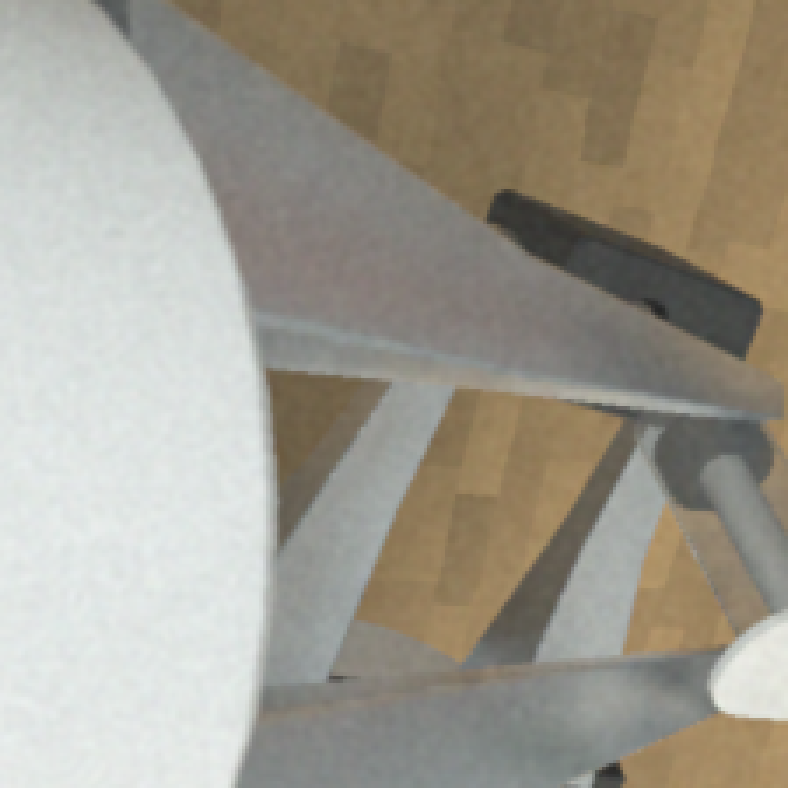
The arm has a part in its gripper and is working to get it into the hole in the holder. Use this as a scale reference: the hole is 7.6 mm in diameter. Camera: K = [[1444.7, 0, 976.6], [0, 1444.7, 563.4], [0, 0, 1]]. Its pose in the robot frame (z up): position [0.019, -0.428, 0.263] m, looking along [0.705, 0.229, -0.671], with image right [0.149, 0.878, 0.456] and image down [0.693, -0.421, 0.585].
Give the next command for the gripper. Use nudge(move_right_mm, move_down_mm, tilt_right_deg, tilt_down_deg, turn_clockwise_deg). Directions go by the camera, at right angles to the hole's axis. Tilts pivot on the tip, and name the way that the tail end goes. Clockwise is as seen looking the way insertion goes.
nudge(2.6, 2.9, 4, -24, 0)
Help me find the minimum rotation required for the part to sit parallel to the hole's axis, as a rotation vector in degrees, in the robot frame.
[-11, -22, 2]
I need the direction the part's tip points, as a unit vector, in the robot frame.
[-0.22, 0.00, -0.97]
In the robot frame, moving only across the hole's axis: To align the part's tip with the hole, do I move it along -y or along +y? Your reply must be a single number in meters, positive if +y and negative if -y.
0.0017
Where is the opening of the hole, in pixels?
[645, 323]
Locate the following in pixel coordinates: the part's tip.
[634, 313]
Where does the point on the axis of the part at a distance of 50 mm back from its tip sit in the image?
[773, 563]
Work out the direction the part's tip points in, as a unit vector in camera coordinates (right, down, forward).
[-0.47, -0.73, 0.50]
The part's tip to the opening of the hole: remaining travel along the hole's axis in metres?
0.0028 m
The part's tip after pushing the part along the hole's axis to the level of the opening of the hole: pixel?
[627, 308]
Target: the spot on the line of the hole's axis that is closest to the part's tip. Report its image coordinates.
[653, 328]
